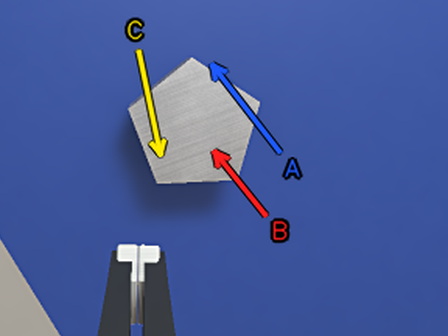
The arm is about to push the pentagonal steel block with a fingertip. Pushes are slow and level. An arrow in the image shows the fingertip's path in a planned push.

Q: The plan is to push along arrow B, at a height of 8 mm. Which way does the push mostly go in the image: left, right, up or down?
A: up

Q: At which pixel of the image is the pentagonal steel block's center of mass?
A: (191, 123)

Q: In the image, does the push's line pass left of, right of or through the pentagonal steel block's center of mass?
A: Through it

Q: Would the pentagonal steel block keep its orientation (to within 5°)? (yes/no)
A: yes
